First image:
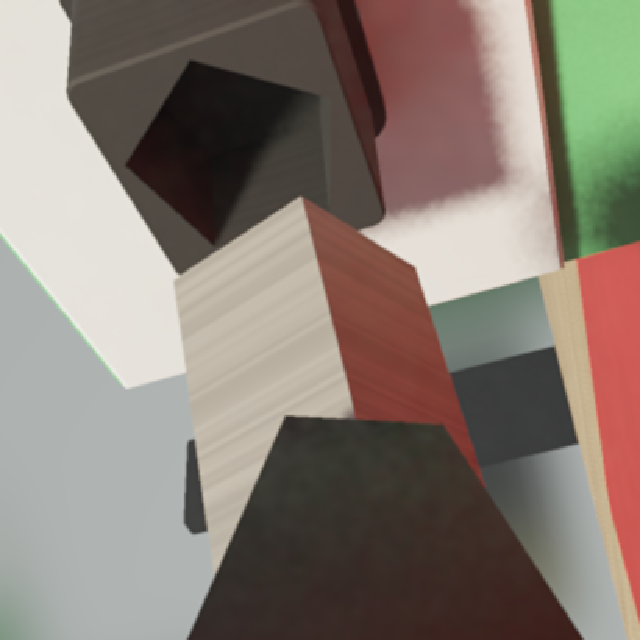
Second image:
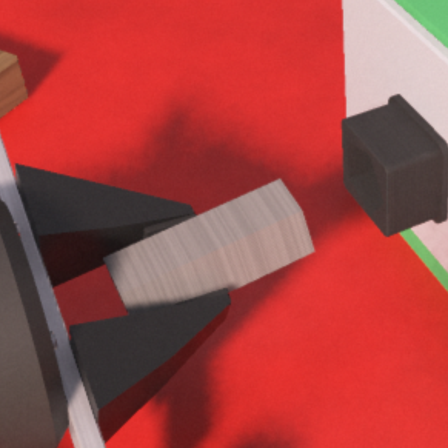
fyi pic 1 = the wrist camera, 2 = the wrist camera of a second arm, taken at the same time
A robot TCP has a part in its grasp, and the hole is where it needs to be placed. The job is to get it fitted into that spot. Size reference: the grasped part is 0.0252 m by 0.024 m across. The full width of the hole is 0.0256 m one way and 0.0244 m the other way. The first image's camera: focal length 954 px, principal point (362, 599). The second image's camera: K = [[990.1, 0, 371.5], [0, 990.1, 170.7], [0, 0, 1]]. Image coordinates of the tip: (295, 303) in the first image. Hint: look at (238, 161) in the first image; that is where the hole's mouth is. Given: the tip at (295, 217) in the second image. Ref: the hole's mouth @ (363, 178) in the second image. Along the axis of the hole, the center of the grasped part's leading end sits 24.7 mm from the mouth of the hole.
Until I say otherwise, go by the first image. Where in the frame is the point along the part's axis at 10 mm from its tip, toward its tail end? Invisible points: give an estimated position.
(311, 374)
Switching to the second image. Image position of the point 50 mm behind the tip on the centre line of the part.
(147, 285)
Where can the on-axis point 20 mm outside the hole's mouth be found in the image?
(307, 198)
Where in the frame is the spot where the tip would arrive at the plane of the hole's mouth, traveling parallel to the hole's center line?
(364, 191)
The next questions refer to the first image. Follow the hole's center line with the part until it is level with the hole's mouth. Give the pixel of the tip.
(283, 147)
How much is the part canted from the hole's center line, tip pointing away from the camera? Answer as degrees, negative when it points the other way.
2
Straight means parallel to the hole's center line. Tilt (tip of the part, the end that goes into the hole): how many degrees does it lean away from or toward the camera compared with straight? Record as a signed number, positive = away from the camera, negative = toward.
2°
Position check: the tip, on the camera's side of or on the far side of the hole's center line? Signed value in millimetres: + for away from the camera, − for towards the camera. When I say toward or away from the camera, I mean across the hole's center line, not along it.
-1.8
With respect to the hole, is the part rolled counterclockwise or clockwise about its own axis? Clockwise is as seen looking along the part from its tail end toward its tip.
Clockwise
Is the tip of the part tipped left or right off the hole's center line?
Left
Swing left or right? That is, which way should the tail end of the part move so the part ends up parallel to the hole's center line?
Left
